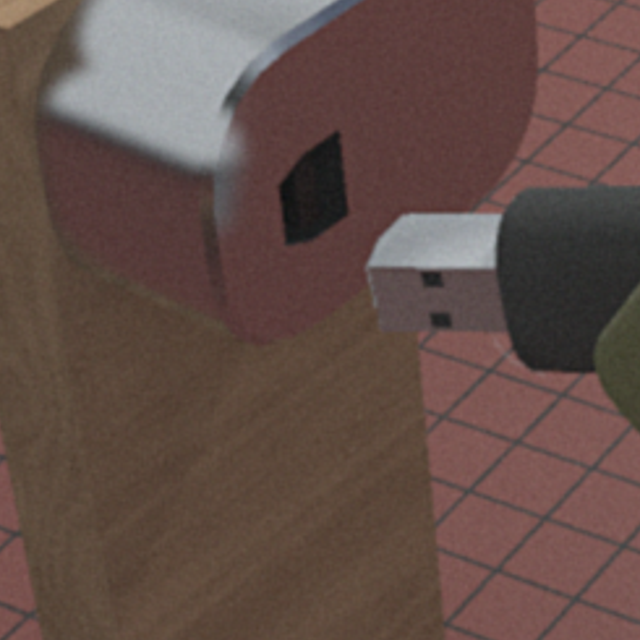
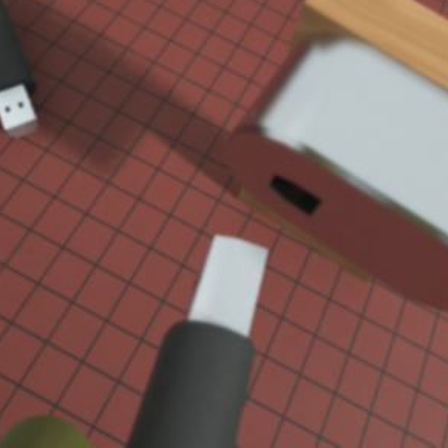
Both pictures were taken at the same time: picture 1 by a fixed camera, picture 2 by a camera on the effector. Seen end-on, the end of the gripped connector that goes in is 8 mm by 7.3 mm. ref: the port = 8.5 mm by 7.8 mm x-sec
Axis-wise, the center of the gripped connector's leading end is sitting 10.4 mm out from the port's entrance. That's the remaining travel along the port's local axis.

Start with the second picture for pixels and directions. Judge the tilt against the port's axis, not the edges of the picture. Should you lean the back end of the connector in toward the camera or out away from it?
away

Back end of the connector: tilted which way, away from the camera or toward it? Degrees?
Toward the camera, 12°

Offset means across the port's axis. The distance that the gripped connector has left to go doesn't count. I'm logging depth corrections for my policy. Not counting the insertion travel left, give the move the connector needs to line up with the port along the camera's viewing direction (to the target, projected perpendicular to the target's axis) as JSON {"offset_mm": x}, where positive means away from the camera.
{"offset_mm": -2.8}

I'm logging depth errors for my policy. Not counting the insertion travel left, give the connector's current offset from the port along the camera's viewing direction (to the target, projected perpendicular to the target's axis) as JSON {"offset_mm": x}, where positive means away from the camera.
{"offset_mm": 2.8}

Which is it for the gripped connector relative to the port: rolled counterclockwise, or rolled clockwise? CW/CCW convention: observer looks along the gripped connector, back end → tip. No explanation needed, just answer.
Clockwise

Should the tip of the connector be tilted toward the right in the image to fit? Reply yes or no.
yes

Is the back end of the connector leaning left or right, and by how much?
Right, 16°

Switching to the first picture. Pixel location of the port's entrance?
(313, 194)

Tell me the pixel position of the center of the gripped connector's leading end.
(391, 279)

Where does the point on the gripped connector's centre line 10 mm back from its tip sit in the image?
(504, 280)

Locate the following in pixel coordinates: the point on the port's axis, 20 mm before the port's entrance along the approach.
(506, 272)

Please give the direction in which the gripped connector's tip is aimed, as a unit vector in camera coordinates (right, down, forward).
[-0.92, -0.03, 0.39]

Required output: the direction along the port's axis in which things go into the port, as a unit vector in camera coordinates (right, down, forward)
[-0.81, -0.35, 0.48]

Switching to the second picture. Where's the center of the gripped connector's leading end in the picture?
(235, 249)

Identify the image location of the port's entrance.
(293, 194)

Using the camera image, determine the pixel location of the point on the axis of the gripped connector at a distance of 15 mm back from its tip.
(202, 366)

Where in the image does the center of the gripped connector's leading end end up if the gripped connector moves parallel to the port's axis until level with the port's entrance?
(273, 189)

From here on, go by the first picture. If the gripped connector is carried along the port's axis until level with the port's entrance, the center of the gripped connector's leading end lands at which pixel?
(293, 238)

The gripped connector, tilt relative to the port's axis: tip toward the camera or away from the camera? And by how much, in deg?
5 degrees toward
